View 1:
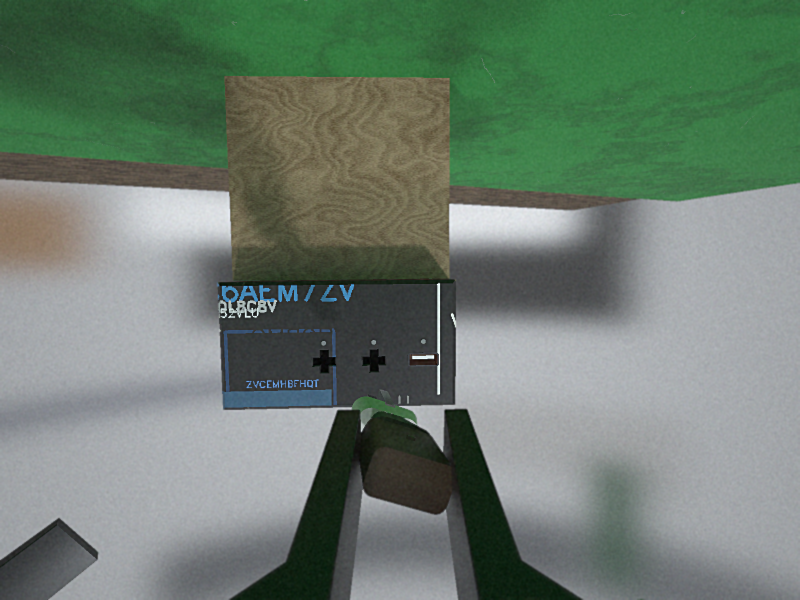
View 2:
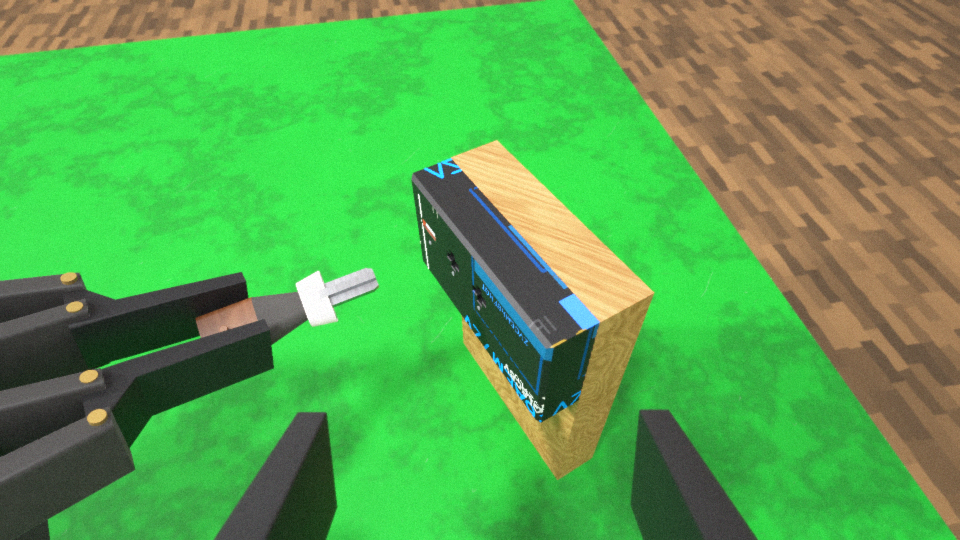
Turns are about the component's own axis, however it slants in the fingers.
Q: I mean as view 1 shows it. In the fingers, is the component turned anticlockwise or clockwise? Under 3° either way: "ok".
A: clockwise

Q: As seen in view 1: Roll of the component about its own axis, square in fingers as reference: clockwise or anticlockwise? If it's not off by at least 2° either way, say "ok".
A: clockwise

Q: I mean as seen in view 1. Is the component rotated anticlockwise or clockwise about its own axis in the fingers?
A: clockwise
